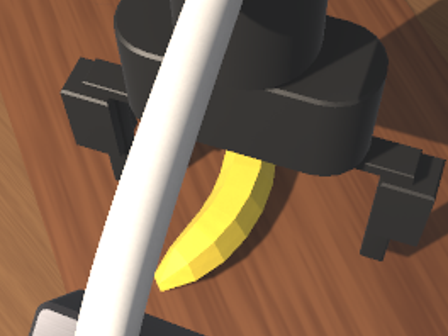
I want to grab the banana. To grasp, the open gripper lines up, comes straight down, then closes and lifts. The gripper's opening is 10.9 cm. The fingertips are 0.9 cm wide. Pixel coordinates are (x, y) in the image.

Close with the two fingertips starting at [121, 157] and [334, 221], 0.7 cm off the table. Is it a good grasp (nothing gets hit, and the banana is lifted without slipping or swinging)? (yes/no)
yes
